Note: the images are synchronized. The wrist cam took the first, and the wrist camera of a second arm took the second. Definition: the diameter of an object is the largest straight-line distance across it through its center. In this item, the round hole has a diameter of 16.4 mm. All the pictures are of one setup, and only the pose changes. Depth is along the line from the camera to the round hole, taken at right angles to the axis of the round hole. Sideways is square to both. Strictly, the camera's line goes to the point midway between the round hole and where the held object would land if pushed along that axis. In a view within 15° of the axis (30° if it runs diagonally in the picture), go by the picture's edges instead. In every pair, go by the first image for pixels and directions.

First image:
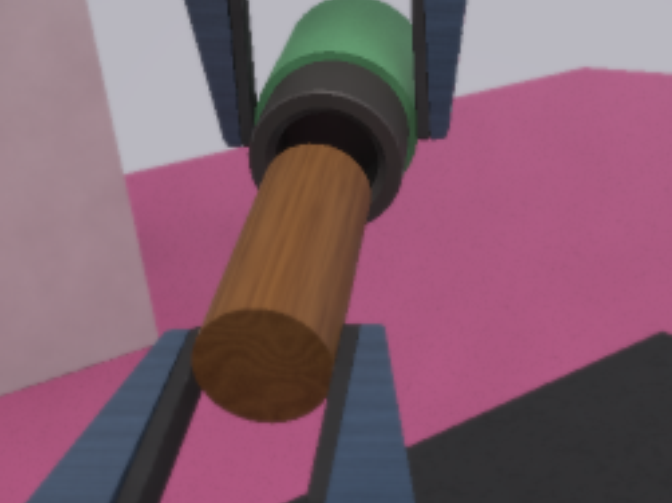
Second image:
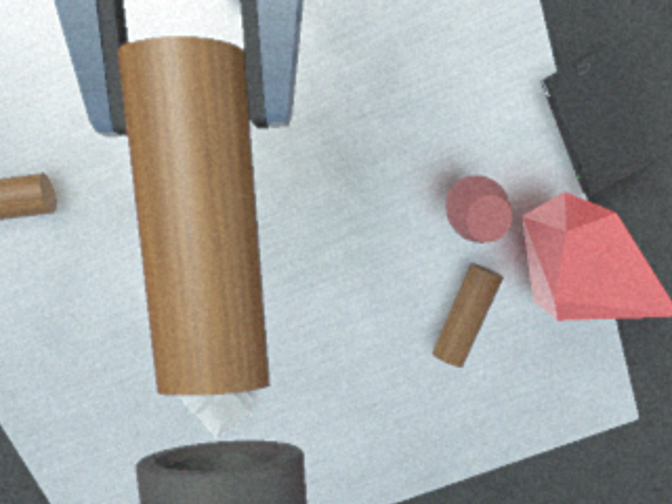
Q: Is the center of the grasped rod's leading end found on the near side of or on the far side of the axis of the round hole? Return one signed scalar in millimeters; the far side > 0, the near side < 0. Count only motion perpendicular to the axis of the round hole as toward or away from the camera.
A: 0.0
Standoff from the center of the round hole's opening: 10.0 mm

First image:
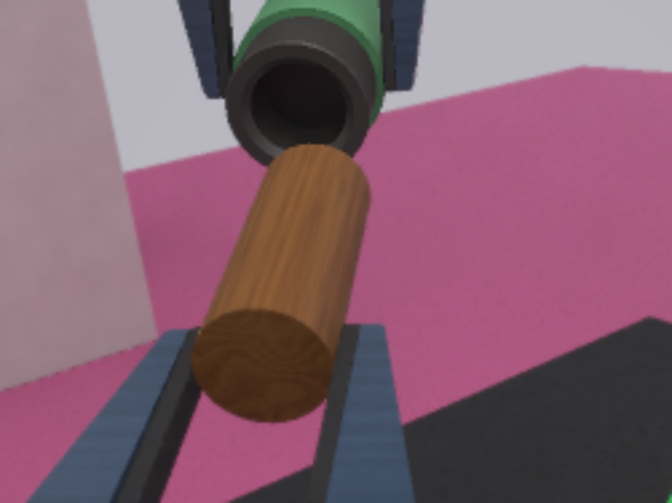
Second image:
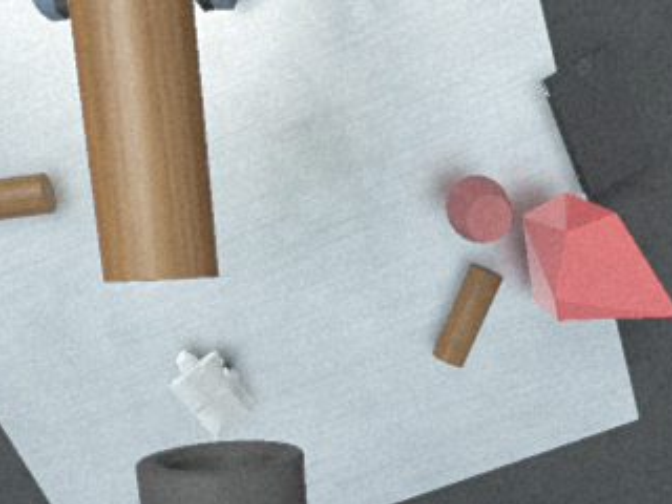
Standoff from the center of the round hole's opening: 25.5 mm

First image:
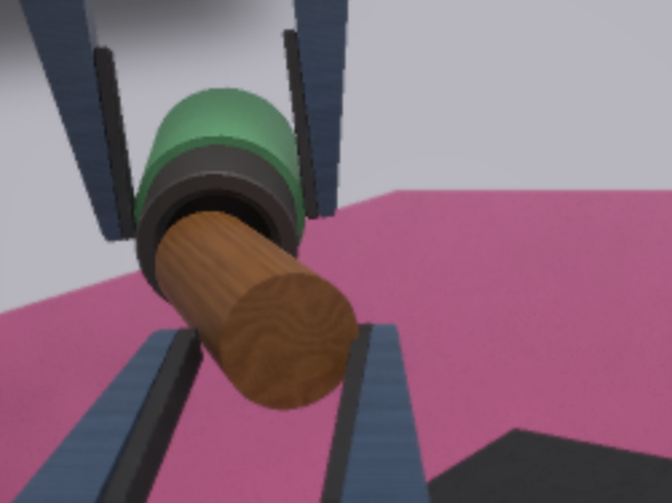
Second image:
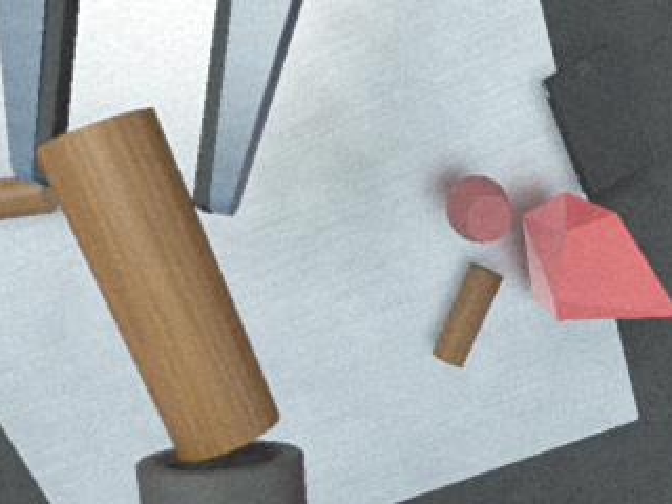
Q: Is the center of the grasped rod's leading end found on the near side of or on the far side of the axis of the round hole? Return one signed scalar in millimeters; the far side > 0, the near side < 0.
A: 1.6
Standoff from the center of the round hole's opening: 2.8 mm
